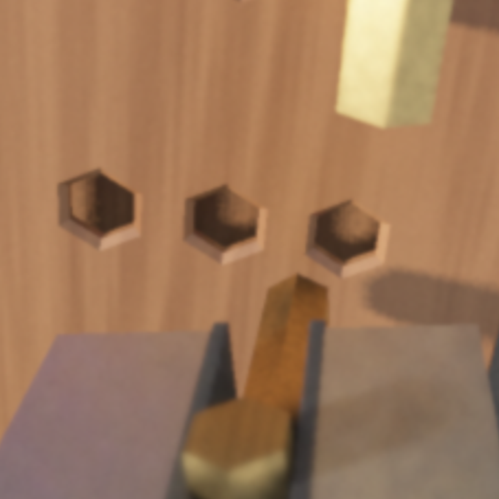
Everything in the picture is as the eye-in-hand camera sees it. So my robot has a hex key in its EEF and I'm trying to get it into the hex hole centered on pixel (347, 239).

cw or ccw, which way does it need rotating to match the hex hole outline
cw

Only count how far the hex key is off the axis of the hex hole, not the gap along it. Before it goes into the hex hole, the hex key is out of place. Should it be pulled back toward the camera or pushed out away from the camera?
Pulled back

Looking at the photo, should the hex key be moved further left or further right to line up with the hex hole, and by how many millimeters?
Further right, 4.6 mm

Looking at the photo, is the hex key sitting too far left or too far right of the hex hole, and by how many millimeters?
Too far left, 4.6 mm
